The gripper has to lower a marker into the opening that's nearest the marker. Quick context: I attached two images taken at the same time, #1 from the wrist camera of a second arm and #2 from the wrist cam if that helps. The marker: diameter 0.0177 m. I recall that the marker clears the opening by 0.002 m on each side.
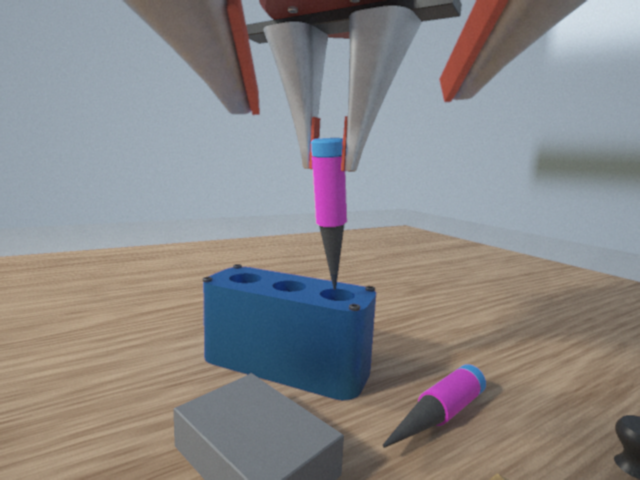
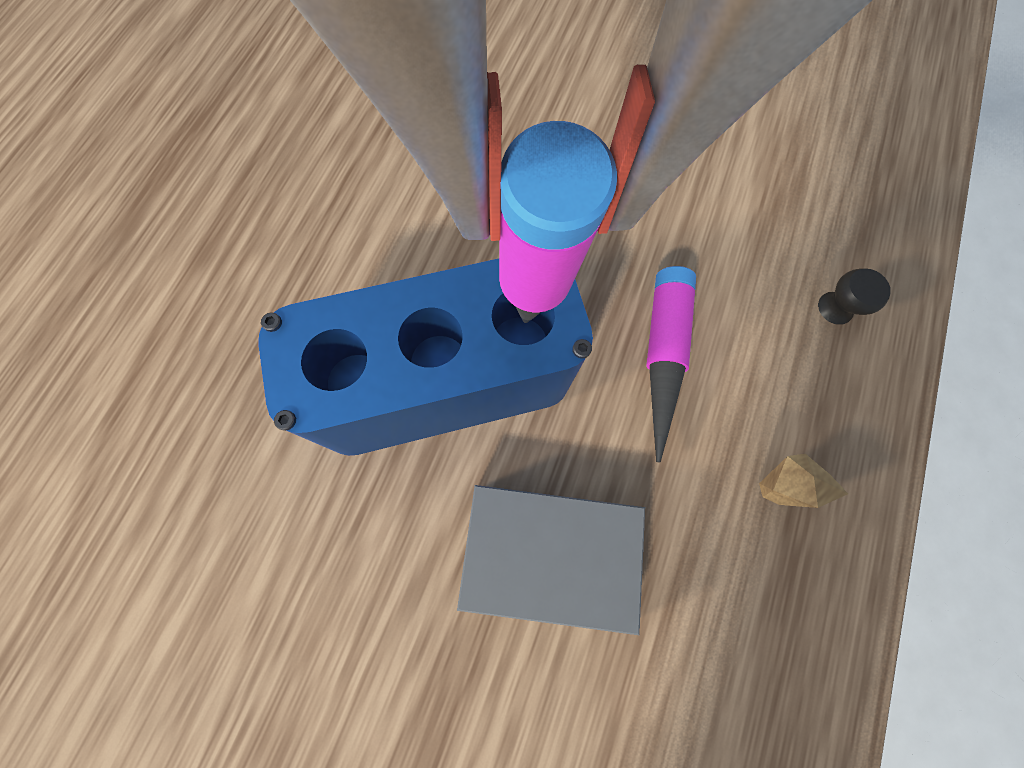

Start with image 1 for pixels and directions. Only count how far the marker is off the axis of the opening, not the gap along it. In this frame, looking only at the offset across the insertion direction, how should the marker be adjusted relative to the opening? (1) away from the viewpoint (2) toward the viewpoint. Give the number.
1
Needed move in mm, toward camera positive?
-3.6 mm
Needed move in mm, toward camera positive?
-3.6 mm
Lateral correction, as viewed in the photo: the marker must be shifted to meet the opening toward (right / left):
Right
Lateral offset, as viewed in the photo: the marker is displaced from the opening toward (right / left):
Left
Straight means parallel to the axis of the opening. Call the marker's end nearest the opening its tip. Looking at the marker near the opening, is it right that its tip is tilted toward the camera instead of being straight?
No
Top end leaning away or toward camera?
toward
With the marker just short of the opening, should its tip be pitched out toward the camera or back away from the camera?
Out toward the camera
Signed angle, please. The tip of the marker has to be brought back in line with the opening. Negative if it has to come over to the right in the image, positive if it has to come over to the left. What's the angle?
5°
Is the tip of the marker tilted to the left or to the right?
The tip is tilted to the right.
